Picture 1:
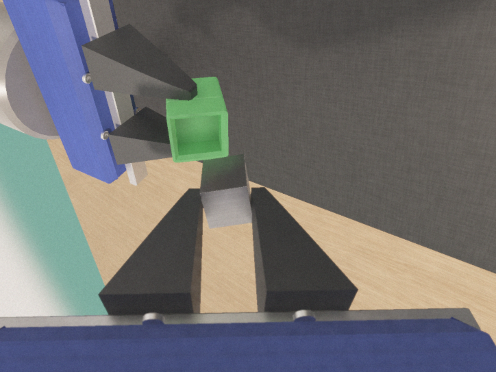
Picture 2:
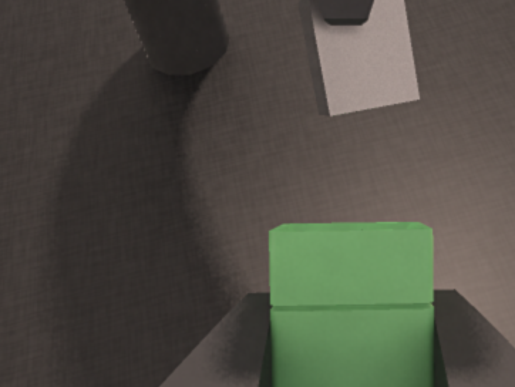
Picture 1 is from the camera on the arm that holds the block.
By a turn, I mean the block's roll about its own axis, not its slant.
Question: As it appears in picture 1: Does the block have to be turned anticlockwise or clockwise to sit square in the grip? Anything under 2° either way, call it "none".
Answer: Clockwise
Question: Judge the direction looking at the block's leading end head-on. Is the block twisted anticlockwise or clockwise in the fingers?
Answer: Clockwise
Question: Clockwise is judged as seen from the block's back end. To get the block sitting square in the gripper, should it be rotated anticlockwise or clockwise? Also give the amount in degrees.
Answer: Clockwise, 10°
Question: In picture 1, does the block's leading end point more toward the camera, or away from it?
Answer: Away
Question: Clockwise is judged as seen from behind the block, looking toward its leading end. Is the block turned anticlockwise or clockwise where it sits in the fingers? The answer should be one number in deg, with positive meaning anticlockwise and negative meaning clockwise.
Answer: 10
